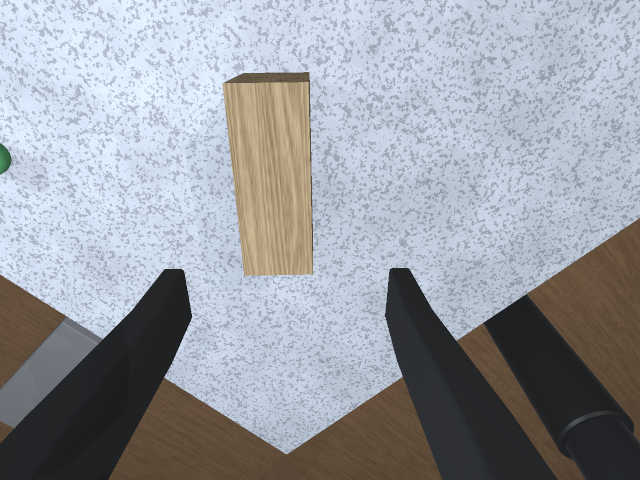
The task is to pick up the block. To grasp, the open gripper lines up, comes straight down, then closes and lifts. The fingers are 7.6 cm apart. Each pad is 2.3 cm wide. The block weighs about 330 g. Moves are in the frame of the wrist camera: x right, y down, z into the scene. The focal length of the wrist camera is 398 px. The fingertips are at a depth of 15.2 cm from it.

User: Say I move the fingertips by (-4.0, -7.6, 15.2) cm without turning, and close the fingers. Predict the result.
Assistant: A finger hits the block on the way in.

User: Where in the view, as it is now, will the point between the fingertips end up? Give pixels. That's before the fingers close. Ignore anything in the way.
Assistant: (252, 167)

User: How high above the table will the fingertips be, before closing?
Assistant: 3.7 cm

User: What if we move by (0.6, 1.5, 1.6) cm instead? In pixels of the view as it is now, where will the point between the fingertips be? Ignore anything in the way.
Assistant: (305, 323)

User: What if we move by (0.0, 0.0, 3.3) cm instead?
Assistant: (293, 284)

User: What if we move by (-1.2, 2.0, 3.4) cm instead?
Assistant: (269, 326)

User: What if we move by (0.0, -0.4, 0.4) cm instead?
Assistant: (288, 281)

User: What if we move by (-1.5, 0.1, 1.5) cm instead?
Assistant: (255, 291)

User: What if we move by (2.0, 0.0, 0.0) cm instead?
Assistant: (339, 294)

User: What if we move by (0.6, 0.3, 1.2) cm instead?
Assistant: (305, 298)

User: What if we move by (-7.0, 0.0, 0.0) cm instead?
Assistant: (105, 294)
